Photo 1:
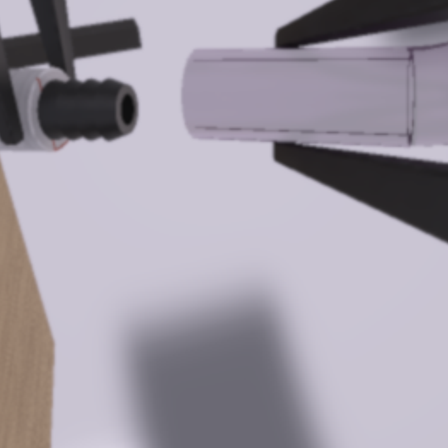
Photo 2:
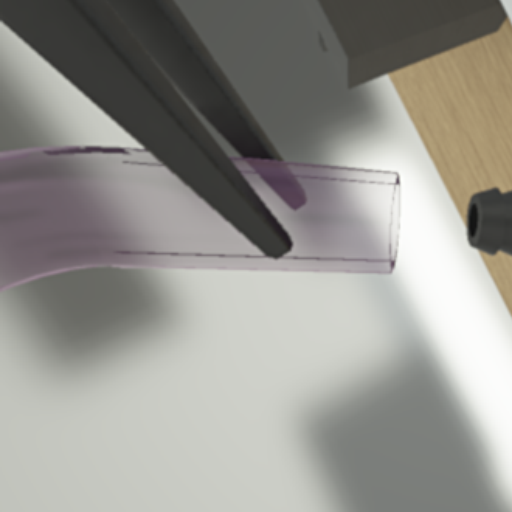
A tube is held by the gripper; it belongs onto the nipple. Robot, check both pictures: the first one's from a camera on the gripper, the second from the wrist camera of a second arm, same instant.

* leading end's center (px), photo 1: (196, 93)
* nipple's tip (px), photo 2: (473, 220)
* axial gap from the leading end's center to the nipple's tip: 20.0 mm
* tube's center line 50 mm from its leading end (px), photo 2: (140, 208)
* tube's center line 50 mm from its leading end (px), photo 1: (397, 96)

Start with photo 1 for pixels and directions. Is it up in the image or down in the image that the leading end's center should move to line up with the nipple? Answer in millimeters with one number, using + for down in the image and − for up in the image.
+4.0

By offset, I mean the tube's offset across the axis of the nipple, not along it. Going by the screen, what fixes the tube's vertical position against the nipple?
Bring it lower
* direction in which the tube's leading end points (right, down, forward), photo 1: [-0.96, -0.02, 0.29]

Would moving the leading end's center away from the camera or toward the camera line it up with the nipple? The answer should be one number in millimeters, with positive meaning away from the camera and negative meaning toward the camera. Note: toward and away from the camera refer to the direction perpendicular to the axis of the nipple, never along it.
-0.2

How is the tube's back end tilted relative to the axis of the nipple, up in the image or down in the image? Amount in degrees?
down, 1 degree

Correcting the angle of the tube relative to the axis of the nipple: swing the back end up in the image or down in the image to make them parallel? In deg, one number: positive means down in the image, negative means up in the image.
-1
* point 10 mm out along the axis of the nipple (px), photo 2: (434, 218)
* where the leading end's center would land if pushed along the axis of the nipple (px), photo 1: (128, 94)
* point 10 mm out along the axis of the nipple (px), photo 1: (161, 109)
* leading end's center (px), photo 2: (395, 222)

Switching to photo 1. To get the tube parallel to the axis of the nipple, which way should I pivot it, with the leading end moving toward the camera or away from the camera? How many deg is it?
0 degrees
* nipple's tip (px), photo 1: (127, 109)
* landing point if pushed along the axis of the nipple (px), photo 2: (477, 226)
